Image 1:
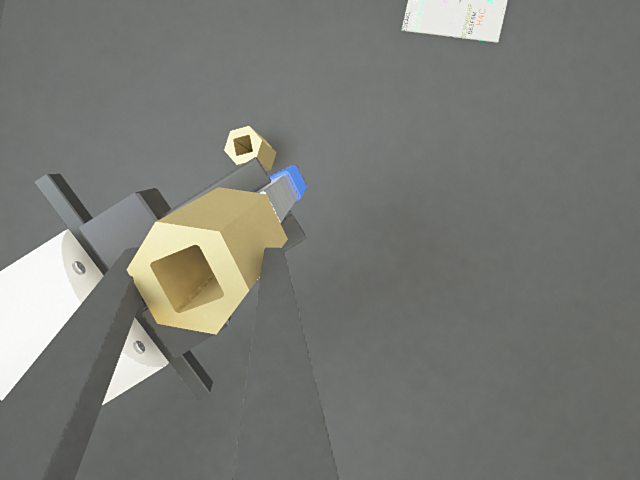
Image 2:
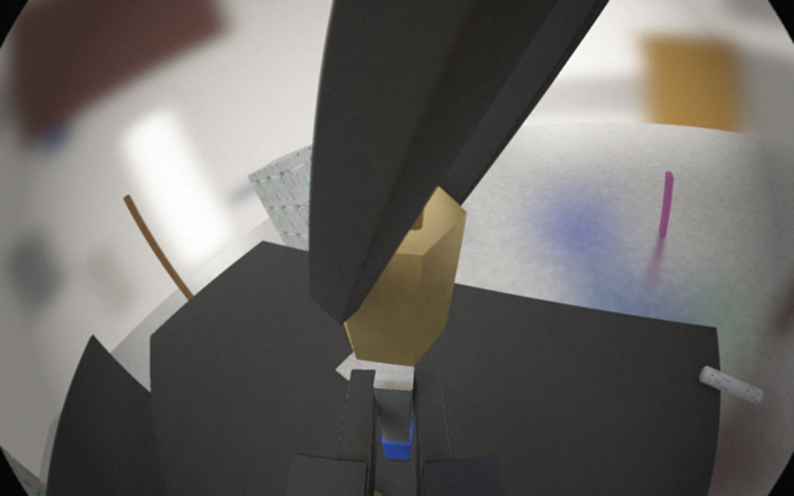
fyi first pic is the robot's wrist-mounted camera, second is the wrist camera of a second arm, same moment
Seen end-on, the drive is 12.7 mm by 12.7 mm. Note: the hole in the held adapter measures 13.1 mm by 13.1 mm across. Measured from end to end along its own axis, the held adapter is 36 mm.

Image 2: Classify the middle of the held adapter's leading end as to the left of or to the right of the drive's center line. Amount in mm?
0.0 mm
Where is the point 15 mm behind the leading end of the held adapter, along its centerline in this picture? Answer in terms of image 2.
(390, 287)
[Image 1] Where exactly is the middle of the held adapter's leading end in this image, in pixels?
(240, 231)
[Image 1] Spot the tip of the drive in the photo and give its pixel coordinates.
(256, 215)
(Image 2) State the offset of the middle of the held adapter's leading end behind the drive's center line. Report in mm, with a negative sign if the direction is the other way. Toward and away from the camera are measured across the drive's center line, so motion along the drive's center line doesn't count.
0.0
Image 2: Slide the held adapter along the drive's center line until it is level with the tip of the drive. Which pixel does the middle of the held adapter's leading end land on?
(394, 373)
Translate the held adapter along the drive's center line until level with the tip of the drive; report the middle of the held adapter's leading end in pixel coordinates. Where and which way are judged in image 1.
(256, 215)
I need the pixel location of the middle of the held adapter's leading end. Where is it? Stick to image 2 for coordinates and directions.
(392, 323)
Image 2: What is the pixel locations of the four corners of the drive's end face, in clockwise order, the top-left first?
(378, 356), (414, 359), (412, 390), (373, 387)
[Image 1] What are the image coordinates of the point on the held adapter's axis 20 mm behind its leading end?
(215, 254)
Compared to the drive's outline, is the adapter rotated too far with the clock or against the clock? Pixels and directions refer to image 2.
with
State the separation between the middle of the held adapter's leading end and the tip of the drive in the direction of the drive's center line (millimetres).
25.6
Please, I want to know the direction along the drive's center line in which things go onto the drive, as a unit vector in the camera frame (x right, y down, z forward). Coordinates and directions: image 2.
[0.02, 0.84, 0.54]
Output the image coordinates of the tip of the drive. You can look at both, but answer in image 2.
(394, 373)
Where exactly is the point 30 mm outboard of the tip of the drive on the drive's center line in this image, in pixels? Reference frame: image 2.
(391, 312)
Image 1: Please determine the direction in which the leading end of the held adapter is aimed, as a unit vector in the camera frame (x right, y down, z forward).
[0.16, -0.32, 0.93]
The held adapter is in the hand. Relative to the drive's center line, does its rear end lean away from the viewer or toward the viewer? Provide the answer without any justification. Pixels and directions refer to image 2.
Toward
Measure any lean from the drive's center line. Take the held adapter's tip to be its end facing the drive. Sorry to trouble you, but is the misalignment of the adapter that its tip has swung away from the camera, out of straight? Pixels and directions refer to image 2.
Yes
